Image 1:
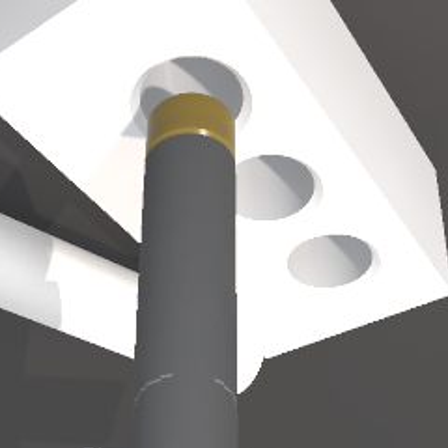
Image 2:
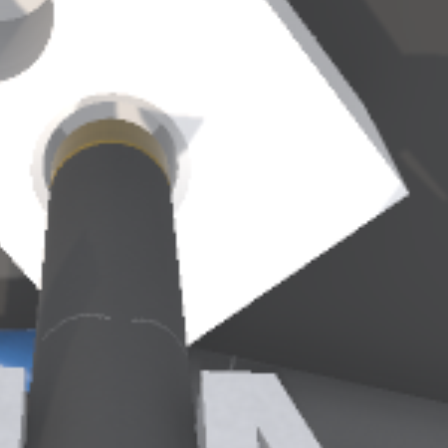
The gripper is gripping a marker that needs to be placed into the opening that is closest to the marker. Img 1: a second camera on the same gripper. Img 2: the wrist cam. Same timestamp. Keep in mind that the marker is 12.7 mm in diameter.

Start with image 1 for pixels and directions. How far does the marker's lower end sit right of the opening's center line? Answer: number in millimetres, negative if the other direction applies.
0.0
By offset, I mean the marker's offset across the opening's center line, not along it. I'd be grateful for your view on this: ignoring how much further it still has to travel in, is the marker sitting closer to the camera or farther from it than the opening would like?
farther
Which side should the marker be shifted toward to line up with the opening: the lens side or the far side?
the lens side
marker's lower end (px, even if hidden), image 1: (191, 123)
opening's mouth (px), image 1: (191, 106)
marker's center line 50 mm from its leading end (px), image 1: (183, 424)
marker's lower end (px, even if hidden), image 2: (110, 171)
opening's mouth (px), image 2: (110, 171)
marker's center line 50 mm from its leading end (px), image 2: (110, 395)
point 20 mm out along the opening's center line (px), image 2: (111, 242)
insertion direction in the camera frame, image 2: [0.03, -0.46, 0.89]
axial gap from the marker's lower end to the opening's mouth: 2.4 mm
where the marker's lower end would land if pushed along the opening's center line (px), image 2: (109, 164)
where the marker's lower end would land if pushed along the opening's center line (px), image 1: (191, 111)
